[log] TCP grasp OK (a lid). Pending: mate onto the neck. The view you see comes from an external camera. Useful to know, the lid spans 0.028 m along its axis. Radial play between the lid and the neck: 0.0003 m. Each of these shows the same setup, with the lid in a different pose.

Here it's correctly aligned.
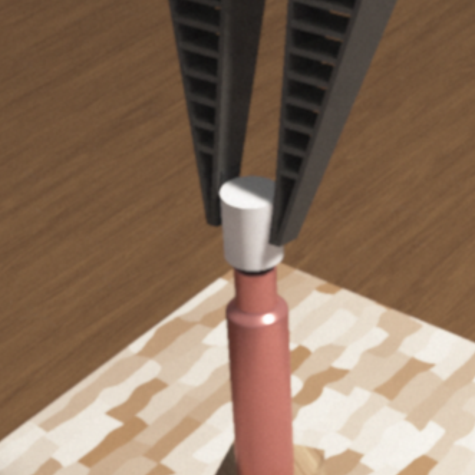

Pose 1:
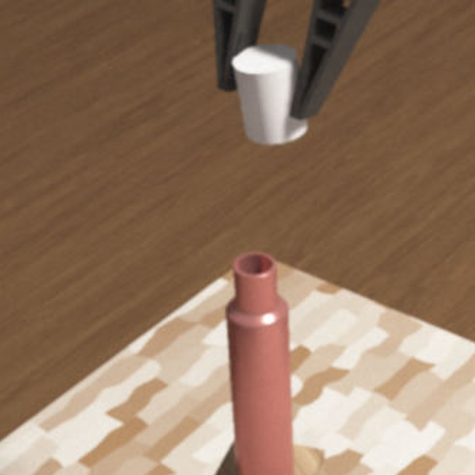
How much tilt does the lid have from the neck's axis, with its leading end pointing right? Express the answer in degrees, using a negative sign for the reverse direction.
7
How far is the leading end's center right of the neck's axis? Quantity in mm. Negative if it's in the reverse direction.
10.2
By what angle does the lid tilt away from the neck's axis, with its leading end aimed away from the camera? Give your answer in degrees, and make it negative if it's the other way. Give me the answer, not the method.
-2

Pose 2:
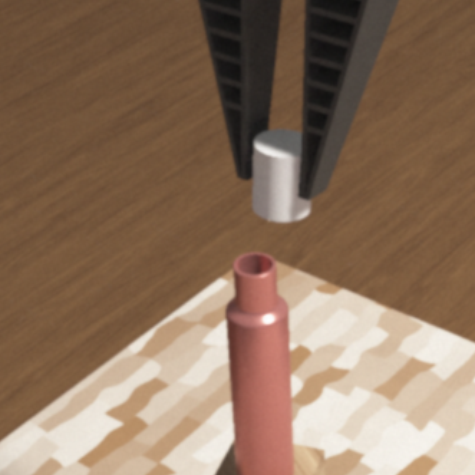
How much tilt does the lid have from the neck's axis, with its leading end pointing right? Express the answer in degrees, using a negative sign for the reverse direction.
-4
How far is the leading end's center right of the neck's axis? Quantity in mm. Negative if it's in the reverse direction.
11.0
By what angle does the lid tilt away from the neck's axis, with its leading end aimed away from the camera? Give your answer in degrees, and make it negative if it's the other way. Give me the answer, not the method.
-2

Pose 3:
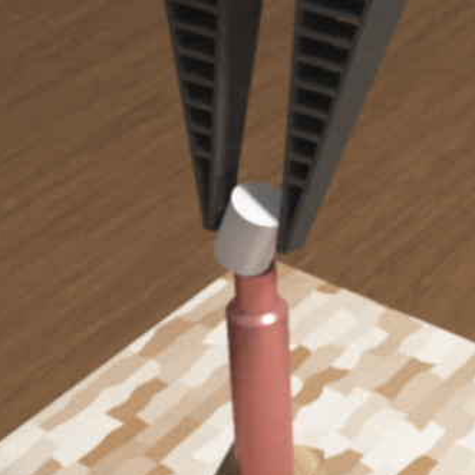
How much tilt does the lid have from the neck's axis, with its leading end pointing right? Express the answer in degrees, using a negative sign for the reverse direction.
-17
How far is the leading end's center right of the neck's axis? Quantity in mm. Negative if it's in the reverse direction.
-4.5
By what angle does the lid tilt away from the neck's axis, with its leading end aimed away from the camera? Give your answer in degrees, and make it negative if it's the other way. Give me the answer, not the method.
12

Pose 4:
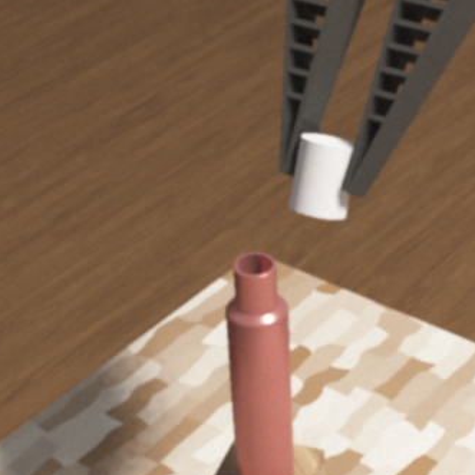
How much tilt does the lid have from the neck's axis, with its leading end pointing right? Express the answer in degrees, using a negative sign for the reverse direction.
-12
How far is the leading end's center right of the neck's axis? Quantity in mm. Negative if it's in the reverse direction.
24.1
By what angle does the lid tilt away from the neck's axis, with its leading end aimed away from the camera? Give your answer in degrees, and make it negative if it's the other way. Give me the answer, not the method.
-21

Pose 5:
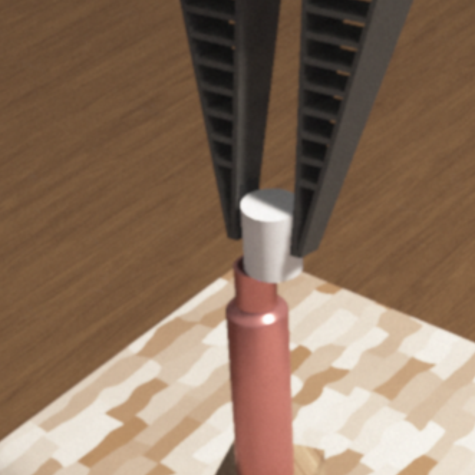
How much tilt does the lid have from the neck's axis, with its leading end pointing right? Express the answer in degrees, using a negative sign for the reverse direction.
0
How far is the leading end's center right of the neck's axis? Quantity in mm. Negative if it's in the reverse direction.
7.1
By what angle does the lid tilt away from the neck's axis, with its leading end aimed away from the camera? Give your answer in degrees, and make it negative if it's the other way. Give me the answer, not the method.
0

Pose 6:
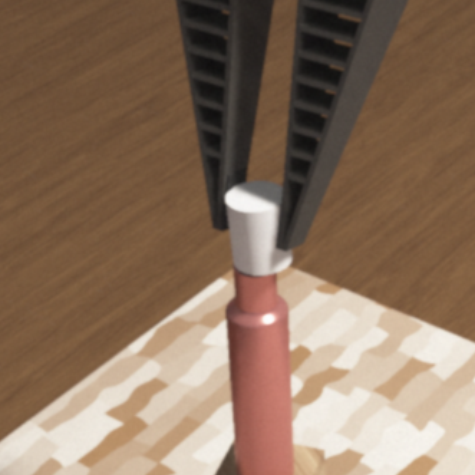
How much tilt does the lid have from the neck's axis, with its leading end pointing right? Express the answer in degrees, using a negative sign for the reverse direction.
3
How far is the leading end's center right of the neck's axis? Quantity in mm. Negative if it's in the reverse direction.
3.2
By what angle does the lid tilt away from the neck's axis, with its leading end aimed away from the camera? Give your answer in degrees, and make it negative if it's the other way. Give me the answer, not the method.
-2

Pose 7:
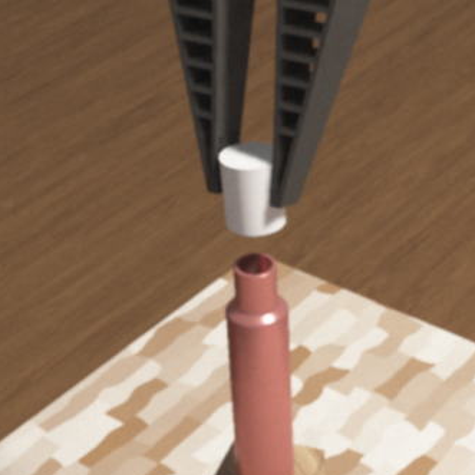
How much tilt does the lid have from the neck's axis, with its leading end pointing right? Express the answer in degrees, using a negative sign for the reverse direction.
2
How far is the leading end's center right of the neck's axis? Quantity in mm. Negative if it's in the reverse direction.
1.4
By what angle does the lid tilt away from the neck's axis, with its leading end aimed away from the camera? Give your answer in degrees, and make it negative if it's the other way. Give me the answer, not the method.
-5
